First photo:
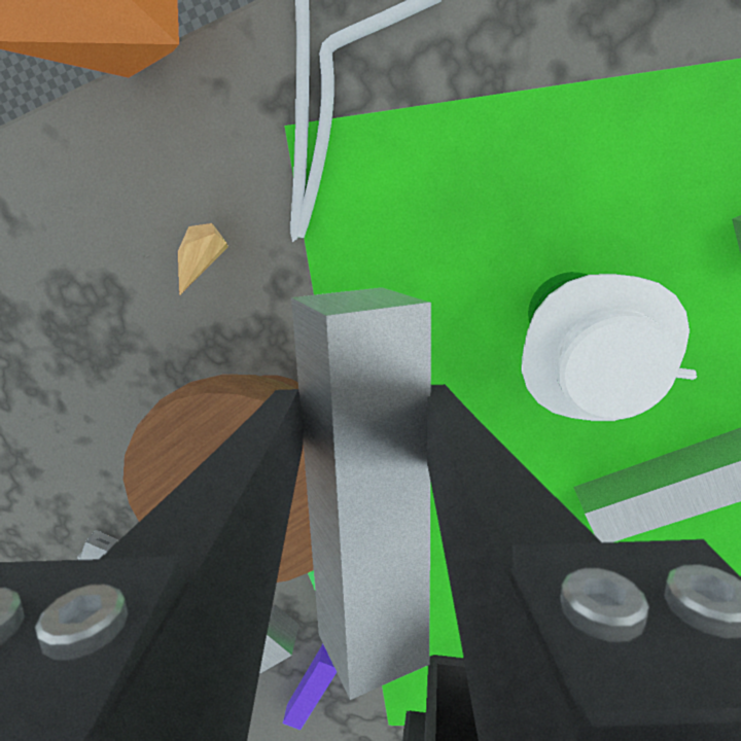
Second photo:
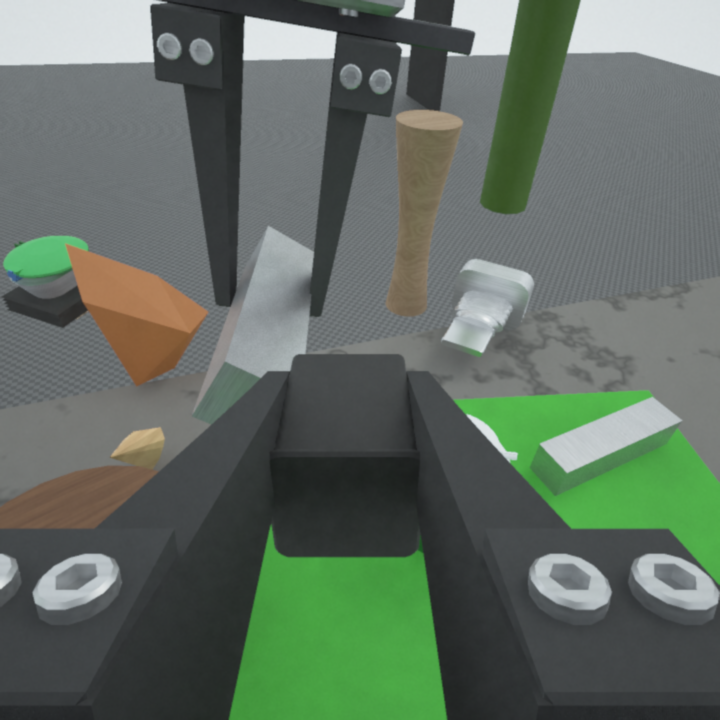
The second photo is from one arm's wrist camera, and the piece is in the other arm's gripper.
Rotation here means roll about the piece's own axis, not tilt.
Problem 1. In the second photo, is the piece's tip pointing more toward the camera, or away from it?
Toward
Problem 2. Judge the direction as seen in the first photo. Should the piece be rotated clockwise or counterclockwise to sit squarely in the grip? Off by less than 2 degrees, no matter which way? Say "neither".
Clockwise
